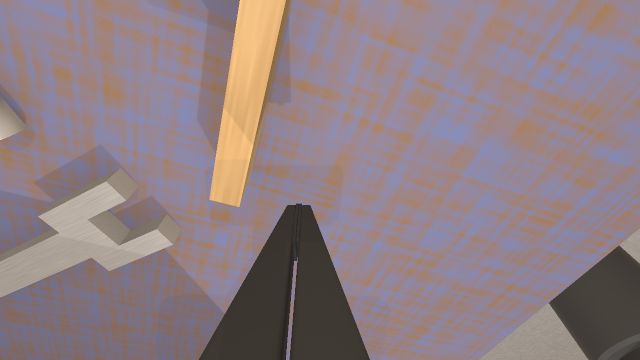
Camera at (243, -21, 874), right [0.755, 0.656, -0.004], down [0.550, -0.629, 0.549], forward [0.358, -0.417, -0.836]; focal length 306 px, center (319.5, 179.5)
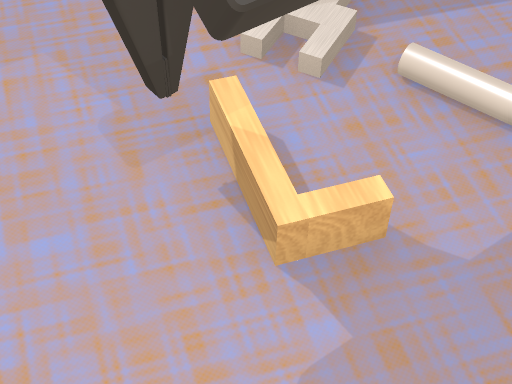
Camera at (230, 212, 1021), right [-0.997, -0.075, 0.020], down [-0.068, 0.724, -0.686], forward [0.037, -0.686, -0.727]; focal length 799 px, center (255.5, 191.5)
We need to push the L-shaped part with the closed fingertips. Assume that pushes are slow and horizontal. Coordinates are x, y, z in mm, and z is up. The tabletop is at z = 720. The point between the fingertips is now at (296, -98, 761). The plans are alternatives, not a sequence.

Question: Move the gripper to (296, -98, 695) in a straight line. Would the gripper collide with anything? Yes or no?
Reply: Yes

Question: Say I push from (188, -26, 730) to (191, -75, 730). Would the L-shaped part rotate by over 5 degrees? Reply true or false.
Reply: true

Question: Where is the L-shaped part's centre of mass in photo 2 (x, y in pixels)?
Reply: (278, 178)

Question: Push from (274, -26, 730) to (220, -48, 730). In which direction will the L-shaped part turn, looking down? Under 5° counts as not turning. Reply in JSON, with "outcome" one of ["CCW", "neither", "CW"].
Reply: {"outcome": "CCW"}

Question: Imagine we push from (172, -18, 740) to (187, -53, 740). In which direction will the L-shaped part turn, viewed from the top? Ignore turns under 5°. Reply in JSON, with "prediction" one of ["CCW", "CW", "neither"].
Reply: {"prediction": "CCW"}

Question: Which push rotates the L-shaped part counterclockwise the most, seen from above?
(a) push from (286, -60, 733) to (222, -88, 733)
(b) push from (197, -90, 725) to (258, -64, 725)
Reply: (b)

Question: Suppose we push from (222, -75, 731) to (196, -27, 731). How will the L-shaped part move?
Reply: It slides, and turns clockwise by about 5° (seen from above).

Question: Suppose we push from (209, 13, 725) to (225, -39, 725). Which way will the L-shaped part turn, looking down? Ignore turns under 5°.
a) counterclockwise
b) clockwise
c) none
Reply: c

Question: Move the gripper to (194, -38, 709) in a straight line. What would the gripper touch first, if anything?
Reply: The L-shaped part

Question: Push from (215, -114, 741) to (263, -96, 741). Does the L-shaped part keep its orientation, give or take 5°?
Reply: No

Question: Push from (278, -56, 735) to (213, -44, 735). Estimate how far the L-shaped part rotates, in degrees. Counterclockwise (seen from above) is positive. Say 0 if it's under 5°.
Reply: 25

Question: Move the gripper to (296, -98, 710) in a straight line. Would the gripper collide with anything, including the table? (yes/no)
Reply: yes

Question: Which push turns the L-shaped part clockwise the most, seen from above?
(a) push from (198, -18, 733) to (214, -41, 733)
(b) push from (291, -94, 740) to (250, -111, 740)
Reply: (b)

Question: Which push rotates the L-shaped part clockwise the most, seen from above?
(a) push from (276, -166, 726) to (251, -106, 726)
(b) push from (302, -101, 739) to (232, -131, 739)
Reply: (b)
